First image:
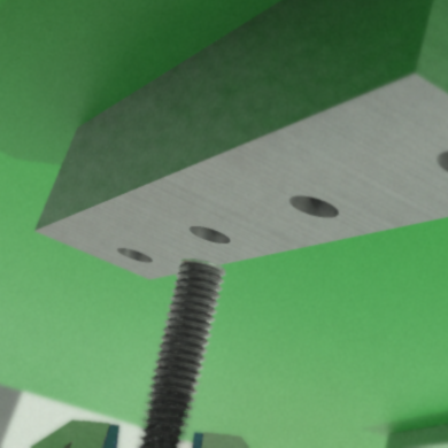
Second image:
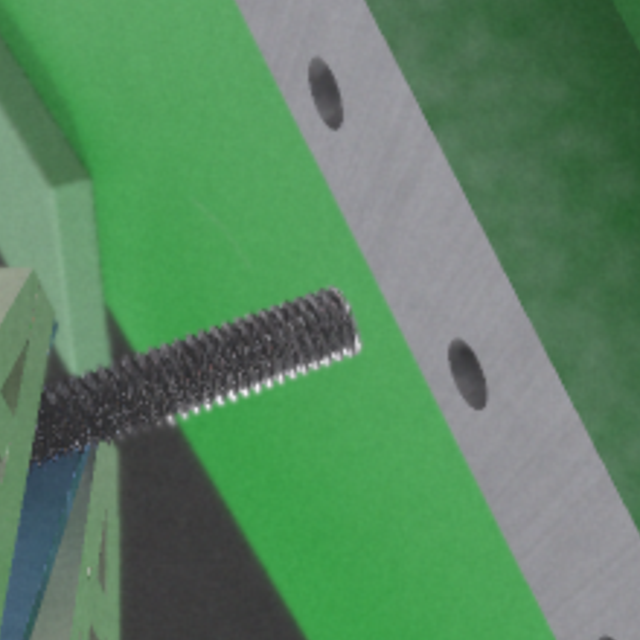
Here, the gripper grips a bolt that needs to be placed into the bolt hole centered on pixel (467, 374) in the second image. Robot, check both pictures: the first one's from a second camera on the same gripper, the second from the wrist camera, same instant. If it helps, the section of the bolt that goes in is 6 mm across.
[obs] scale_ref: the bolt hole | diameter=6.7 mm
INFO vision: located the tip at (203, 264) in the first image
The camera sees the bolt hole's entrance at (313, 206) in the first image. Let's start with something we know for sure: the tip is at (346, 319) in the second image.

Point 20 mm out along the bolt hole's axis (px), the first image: (270, 357)
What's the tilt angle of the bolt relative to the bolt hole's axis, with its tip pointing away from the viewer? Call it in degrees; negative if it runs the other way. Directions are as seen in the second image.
-5
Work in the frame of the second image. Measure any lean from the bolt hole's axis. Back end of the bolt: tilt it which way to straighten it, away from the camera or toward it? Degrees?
Toward the camera, 5°
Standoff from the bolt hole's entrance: 11.6 mm
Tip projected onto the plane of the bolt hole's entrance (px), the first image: (231, 180)
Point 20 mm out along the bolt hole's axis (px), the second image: (251, 452)
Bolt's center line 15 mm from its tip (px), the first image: (173, 387)
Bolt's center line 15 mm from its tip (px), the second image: (159, 385)
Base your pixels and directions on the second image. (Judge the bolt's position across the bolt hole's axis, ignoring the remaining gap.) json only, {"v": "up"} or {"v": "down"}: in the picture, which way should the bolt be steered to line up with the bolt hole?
{"v": "down"}
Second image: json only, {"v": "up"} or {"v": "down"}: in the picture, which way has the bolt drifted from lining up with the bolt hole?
{"v": "up"}
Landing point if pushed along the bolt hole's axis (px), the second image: (475, 277)
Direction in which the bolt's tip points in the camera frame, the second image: [0.83, -0.36, 0.43]
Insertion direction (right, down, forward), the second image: [0.79, -0.33, 0.51]
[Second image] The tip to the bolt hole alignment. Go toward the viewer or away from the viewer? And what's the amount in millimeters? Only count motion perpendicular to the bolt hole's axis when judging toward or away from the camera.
8.3 mm away
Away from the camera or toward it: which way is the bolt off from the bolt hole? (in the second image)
toward
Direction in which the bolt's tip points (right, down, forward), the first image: [0.19, -0.91, 0.36]
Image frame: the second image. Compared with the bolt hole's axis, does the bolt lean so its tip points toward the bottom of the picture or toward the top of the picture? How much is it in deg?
1 deg up
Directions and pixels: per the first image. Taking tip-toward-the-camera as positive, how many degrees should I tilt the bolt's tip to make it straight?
-3 degrees
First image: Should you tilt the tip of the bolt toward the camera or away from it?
away
